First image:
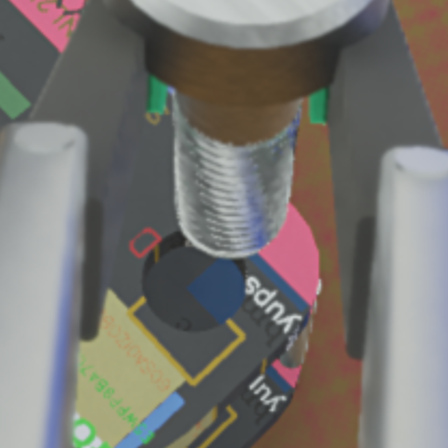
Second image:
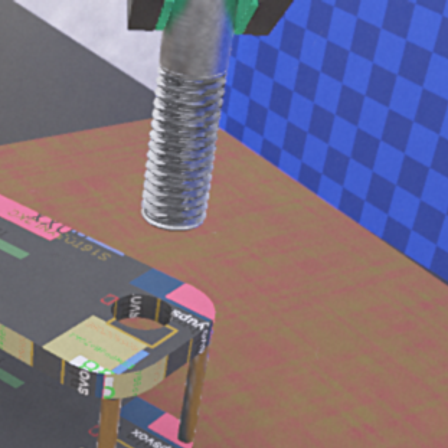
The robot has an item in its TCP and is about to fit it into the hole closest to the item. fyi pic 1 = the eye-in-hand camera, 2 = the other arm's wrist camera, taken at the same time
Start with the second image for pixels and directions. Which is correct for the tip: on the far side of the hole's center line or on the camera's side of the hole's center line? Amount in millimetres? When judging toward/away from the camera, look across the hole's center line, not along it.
2.2 mm to the far side
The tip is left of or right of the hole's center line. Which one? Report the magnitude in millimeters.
4.5 mm right
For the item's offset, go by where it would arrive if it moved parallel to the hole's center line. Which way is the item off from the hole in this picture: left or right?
right
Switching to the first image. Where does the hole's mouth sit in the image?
(194, 279)
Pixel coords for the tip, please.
(230, 206)
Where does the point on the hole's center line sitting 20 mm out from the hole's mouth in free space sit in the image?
(195, 231)
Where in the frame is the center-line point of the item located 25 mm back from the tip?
(235, 131)
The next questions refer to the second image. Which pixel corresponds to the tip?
(172, 216)
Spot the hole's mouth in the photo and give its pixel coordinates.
(142, 311)
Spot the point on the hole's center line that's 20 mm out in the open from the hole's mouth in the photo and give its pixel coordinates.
(150, 243)
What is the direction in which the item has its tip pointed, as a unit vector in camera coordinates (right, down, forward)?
[-0.05, 0.78, 0.63]
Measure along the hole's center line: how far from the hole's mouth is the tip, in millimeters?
26.9 mm
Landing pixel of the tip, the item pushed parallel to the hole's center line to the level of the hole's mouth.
(160, 309)
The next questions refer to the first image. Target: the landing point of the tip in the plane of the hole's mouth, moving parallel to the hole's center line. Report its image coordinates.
(226, 272)
